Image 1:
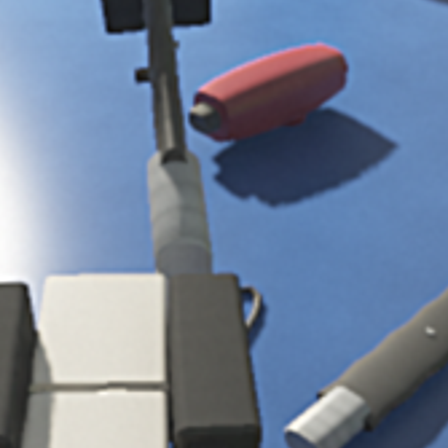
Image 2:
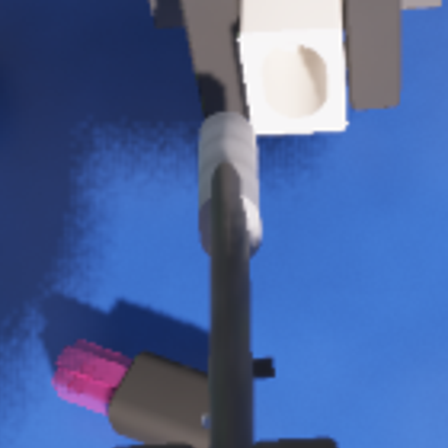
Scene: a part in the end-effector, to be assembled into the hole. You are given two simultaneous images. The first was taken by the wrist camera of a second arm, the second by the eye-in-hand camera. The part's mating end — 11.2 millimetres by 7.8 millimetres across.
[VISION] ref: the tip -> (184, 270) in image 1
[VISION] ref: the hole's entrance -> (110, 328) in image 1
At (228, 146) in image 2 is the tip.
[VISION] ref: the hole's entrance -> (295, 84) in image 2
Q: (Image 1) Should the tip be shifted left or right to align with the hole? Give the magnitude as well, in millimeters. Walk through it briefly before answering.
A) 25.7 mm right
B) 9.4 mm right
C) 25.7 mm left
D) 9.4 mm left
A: Tip at (184, 270), hole at (110, 328)
Gap along the axis ≈ 11.1 mm
Pushed straight in, it lands at (186, 330)
Its miss has a component of 76.7 px right
Scale that way ≈ 8.17 px/mm
Offset = 76.7 / 8.17 = 9.4 mm
=> D

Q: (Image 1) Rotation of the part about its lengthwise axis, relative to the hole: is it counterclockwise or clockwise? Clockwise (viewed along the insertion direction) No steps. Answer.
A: Clockwise

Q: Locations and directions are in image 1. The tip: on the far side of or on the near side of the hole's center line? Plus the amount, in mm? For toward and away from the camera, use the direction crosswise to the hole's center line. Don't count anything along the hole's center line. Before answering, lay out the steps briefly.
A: Image 1: tip at (184, 270), hole at (110, 328)
Image 2: tip at (228, 146), hole at (295, 84)
Let g be the gap along the axis, d the offset away from image 1's camera, and s the offset to the right in image 1
s ≈ 9.4 mm
In image 1 it looks 8.2 mm out along the axis: 0.71 g - 0.7 d + 0.04 s = 8.2
In image 2 it looks 8.1 mm out along the axis: 0.63 g + 0.77 d + 0.09 s = 8.1
Solving: g = 11.2 mm, d = 0.2 mm
=> 0.2 mm to the far side

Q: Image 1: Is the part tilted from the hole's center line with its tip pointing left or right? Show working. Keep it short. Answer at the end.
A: Tip at (184, 270)
50 mm back along its center line: (161, 47)
If it were straight, that would be at (177, 82)
The difference has a component of 17.2 px left
At about 5.77 px/mm, that's 17.2 / 5.77 = 3.0 mm
Its back end leans asin(3.0 / 50) = 3° that way, so its tip points right
=> Right

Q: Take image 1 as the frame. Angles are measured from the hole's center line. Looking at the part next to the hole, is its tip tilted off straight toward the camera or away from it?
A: Its tip is tilted off away from the camera.

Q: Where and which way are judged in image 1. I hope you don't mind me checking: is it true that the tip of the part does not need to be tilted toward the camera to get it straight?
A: No

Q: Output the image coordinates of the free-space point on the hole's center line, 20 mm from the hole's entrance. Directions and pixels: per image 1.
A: (115, 226)

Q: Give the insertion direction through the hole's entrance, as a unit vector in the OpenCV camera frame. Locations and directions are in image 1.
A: [0.01, 0.68, -0.74]

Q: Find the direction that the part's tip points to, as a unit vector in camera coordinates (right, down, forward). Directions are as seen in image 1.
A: [0.07, 0.77, -0.63]

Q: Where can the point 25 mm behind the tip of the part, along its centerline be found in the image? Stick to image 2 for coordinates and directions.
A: (230, 265)

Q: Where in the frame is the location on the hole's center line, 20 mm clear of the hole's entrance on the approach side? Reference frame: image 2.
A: (295, 186)

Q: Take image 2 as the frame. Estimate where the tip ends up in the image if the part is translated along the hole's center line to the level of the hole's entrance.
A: (230, 91)

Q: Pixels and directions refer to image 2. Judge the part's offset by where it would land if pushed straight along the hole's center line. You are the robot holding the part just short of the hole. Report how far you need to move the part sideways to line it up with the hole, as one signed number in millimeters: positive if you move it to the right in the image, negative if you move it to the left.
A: +9.2 mm
